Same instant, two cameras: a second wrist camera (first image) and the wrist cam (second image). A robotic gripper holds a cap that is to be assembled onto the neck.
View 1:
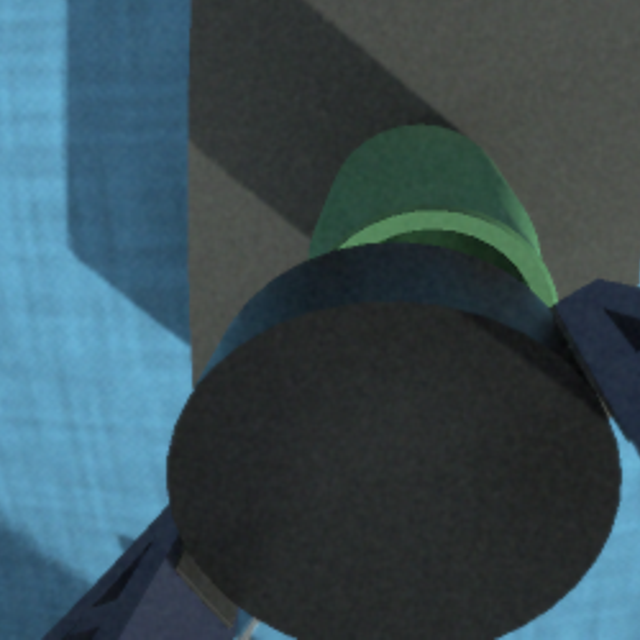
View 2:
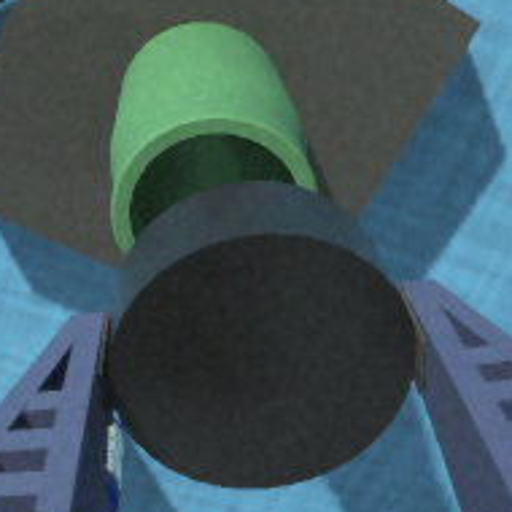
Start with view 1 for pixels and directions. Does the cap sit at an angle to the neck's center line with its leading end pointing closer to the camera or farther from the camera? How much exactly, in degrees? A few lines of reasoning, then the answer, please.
If it were straight, the cap would be seen about 29° from end-on
It's seen about 29° from end-on
Its tail end leans 29 - 29 = 0°
So: 0°
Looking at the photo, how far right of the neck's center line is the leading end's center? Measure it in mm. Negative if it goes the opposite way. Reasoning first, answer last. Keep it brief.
Leading end at (395, 417), neck at (430, 331)
Gap along the axis ≈ 25.4 mm
Pushed straight on, it lands at (396, 326)
Its miss has a component of 33.9 px left
Scale that way ≈ 7.63 px/mm
Offset = 33.9 / 7.63 = 4.4 mm
So: -4.4
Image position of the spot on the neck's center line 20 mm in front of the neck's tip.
(437, 400)
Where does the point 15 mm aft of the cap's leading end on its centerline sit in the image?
(393, 500)
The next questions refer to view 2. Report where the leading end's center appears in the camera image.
(251, 308)
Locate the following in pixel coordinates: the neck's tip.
(215, 215)
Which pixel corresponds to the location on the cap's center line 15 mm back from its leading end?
(263, 369)
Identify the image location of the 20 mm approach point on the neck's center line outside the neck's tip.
(223, 273)
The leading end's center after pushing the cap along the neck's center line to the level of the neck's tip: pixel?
(238, 229)
